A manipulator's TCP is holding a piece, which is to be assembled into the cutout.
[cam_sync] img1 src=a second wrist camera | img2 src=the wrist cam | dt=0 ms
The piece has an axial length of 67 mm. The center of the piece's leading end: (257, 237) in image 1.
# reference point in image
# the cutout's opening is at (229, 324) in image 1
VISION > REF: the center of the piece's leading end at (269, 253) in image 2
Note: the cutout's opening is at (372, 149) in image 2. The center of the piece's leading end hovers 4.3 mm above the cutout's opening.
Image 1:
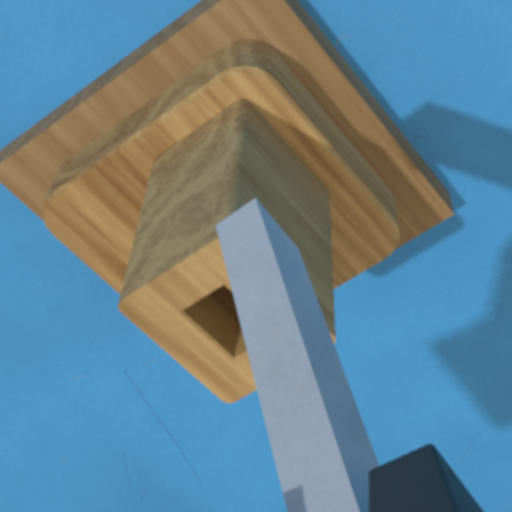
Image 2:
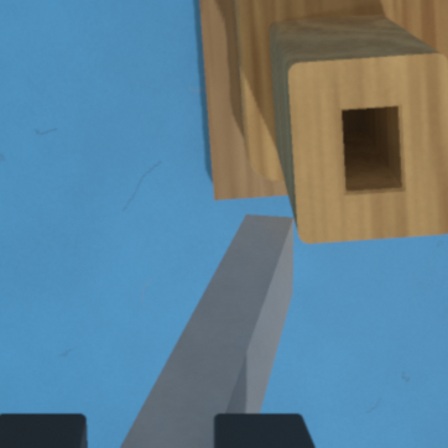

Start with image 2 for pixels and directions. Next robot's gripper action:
Tilt the piece's tail end 9° to the right and 7° away from the viewer, pivoting on its tip. Turn it 4° anticlockwise, as seen from its tail end. Shift the piece 18 mm to the right and 7 mm toward the viewer. Then slide it straight in.
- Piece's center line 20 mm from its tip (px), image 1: (286, 327)
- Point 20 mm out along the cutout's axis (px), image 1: (219, 423)
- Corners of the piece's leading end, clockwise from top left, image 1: (215, 225), (255, 197), (298, 248), (260, 274)
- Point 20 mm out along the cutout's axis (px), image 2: (405, 201)
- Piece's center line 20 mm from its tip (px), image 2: (245, 315)
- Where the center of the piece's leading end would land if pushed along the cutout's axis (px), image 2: (267, 240)
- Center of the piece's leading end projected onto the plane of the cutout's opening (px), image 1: (259, 218)
